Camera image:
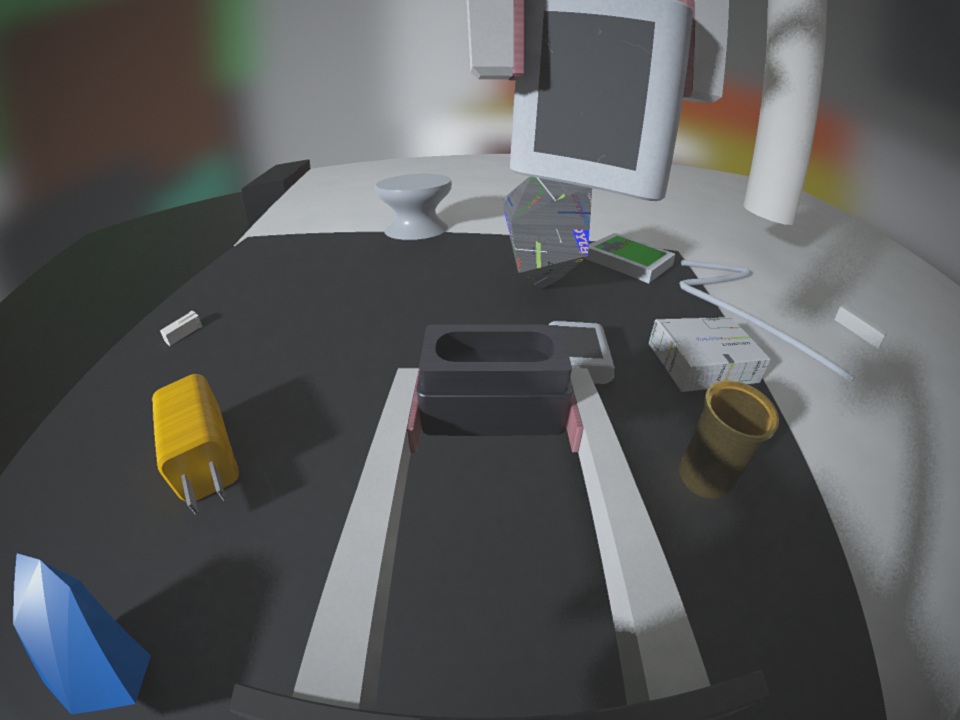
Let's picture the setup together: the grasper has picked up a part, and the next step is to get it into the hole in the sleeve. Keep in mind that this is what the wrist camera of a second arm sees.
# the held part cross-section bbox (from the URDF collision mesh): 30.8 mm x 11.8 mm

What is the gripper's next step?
Tilt the part's back end 2° left, pivoting on its leading end. Twist it 26° counterclockwise, as seen from its back end. Shift the part 18.2 mm left and 10.8 mm farther from the camera. Then push it straight in.
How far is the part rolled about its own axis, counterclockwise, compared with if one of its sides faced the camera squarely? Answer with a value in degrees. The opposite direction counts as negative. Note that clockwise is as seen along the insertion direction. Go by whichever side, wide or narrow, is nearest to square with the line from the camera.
-11
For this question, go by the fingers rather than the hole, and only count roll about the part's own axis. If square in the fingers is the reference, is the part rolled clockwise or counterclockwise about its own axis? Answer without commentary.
Clockwise
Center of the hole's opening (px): (495, 345)
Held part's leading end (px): (587, 181)
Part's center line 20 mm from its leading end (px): (598, 80)
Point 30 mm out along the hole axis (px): (497, 245)
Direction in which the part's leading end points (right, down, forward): [-0.04, 0.79, 0.61]
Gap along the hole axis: 50.0 mm
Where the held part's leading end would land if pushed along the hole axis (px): (561, 377)
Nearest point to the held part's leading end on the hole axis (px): (499, 163)
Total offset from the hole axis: 21.2 mm
